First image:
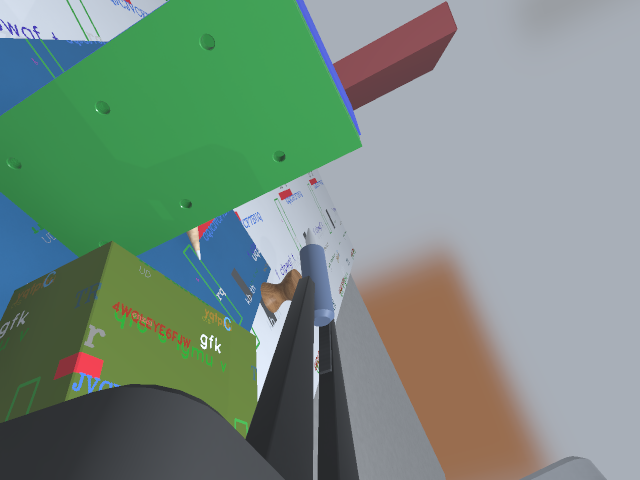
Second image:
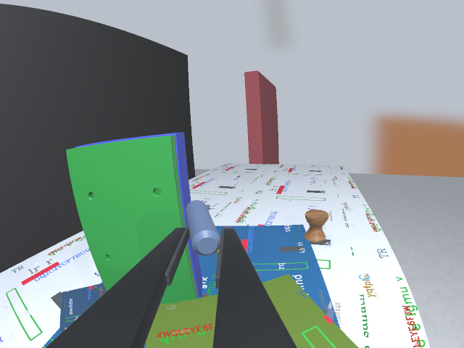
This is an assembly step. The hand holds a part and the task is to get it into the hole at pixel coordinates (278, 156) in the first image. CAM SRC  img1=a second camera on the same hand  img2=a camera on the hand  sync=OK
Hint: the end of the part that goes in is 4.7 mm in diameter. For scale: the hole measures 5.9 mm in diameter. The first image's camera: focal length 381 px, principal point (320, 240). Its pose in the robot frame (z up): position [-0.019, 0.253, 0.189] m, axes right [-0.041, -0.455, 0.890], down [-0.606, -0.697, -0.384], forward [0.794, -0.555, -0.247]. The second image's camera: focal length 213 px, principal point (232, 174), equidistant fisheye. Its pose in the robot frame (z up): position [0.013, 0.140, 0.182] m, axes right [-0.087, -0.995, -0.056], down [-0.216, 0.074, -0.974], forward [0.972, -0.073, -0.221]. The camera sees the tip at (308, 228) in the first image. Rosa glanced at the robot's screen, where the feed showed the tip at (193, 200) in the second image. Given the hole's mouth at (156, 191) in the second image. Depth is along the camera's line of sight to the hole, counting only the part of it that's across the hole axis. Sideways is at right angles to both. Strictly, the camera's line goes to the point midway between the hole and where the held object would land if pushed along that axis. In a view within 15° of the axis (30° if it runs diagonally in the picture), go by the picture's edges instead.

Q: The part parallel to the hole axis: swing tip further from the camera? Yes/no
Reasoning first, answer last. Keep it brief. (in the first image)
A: If it were straight, the part would be seen about 36° from end-on
It's seen about 45° from end-on
Its tail end leans 45 - 36 = 9° further from the camera, so its tip points nearer to the camera
So: yes
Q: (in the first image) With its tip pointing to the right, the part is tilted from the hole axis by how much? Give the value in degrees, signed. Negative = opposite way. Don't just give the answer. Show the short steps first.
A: Tip at (308, 228)
50 mm back along its center line: (320, 314)
If it were straight, that would be at (311, 302)
The difference has a component of 10.3 px to the right
At about 2.5 px/mm, that's 10.3 / 2.5 = 4.1 mm
Its tail end leans asin(4.1 / 50) = 5° that way, so its tip points to the left
So: -5
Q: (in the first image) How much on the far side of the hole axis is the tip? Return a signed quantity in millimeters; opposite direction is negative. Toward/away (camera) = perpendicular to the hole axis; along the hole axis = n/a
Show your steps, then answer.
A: The first image: tip at (308, 228), hole at (278, 156)
The second image: tip at (193, 200), hole at (156, 191)
Let g be the gap along the axis, d the offset away from the first image's camera, and s the offset to the right in the first image
s ≈ 15.9 mm
In the first image it looks 32.7 mm out along the axis: 0.43 g + 0.9 d - 0.08 s = 32.7
In the second image it looks -10.4 mm out along the axis: 0.39 g - 0.25 d - 0.89 s = -10.4
Solving: g = 25.9 mm, d = 25.4 mm
So: 25.4
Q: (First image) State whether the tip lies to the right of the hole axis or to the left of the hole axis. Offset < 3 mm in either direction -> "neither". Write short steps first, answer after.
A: Tip at (308, 228), hole at (278, 156)
Gap along the axis ≈ 25.9 mm
Pushed straight in, it lands at (307, 201)
Its miss has a component of 30.2 px to the right
Scale that way ≈ 1.9 px/mm
Offset = 30.2 / 1.9 = 15.9 mm
So: right
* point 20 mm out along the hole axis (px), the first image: (277, 175)
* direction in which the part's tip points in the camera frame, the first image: [-0.11, -0.72, 0.68]
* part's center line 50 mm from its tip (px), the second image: (206, 241)
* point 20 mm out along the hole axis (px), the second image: (149, 201)
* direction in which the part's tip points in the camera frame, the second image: [-0.26, -0.21, 0.94]
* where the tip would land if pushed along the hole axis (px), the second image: (196, 188)
